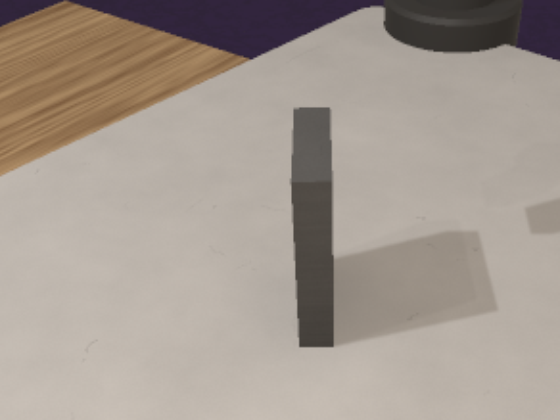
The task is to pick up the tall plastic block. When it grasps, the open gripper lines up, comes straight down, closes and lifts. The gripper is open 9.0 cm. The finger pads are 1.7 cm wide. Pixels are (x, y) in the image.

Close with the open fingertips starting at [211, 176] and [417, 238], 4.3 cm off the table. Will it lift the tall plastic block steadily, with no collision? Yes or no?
Yes
